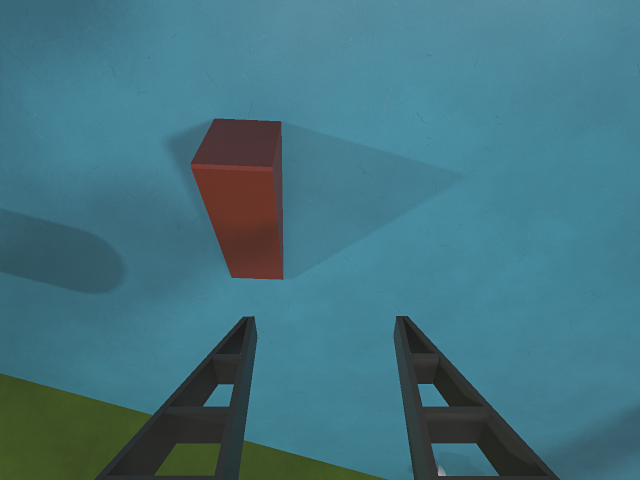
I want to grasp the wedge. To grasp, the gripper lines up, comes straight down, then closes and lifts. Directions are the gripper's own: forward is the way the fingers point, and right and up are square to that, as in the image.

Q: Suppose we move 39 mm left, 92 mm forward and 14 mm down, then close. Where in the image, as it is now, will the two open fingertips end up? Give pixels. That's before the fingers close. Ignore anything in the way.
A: (203, 202) and (287, 201)

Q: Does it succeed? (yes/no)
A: yes

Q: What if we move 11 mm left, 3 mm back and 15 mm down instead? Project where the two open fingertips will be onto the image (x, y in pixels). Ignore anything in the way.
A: (224, 365) and (355, 365)

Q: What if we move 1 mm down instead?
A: (256, 329) and (394, 329)
